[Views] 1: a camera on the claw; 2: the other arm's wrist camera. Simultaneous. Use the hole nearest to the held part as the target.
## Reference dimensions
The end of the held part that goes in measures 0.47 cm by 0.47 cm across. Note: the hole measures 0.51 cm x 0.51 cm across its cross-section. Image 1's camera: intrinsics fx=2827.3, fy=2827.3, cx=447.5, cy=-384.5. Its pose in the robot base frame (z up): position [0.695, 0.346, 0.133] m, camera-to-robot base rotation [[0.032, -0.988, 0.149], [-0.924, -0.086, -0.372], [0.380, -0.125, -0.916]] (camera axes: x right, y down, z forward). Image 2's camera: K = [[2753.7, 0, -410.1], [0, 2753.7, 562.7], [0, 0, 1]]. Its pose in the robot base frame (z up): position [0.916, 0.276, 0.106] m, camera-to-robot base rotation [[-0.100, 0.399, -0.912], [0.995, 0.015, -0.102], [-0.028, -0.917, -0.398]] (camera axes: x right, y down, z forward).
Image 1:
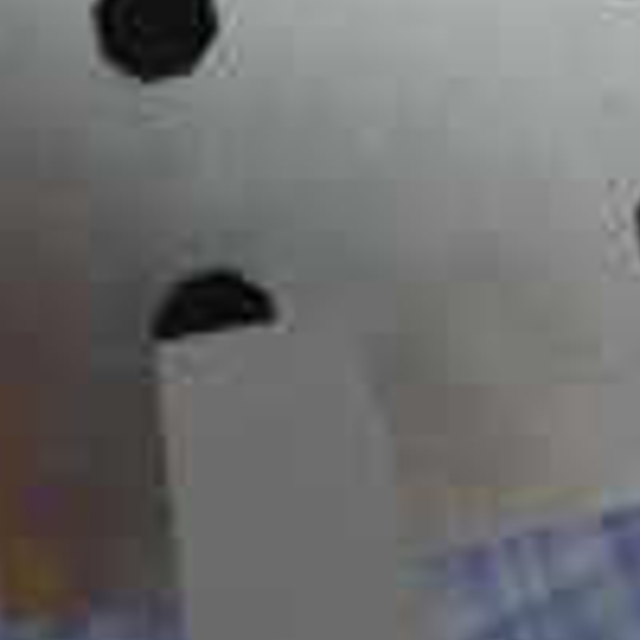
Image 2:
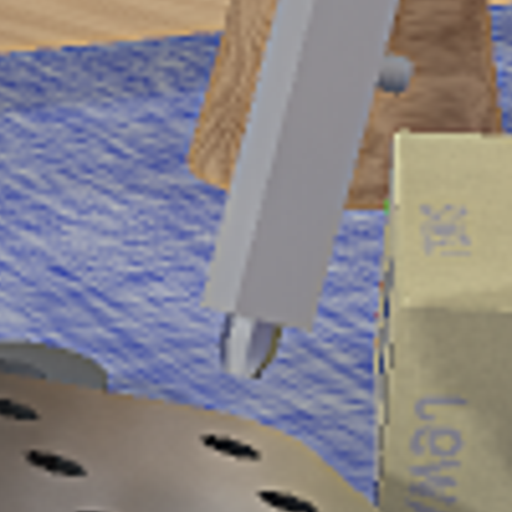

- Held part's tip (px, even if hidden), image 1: (256, 365)
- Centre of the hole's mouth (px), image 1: (216, 332)
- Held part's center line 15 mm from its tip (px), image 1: (288, 537)
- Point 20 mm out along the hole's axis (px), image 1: (250, 428)
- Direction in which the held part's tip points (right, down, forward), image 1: [-0.14, -0.14, 0.98]
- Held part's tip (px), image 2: (240, 375)
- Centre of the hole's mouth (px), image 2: (231, 447)
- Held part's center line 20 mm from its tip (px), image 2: (298, 153)
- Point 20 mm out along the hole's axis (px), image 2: (301, 234)
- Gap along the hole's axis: 6.5 mm
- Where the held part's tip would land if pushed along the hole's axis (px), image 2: (217, 443)
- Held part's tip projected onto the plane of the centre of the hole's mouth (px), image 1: (244, 337)
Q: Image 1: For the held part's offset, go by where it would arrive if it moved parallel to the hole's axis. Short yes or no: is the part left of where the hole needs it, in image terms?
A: No
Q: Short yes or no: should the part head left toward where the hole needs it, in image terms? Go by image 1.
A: Yes
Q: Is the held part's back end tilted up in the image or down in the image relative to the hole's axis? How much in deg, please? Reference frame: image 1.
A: 13 deg down
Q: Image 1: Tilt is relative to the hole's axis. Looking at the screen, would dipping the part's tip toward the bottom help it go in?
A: Yes
